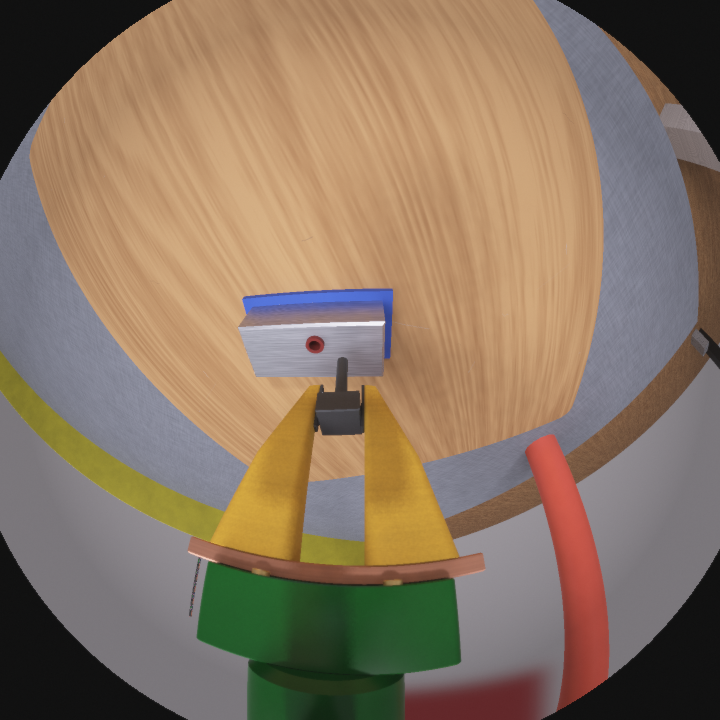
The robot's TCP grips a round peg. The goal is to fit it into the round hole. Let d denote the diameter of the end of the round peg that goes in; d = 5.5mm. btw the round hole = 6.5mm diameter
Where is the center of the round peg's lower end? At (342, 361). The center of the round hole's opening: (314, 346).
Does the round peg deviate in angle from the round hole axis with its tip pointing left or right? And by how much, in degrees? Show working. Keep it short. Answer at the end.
Tip at (342, 361)
30 mm back along its center line: (340, 406)
If it were straight, that would be at (338, 407)
The difference has a component of 2.2 px right
At about 2.37 px/mm, that's 2.2 / 2.37 = 0.9 mm
Its back end leans asin(0.9 / 30) = 2° that way, so its tip points left
=> 2 deg left
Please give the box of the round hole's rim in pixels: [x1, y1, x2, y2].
[308, 341, 320, 350]
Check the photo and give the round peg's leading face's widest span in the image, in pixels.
11
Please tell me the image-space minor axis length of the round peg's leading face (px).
8
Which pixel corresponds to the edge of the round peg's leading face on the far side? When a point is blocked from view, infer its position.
(341, 365)
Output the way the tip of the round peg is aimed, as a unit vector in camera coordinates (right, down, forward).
[-0.03, -0.62, 0.79]
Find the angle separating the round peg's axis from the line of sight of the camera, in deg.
39
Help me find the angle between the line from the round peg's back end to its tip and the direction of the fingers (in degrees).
2
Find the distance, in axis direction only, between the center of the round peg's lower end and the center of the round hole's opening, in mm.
12.0
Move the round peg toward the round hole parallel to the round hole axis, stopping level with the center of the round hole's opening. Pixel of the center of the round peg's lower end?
(344, 347)
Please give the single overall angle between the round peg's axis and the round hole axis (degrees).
2
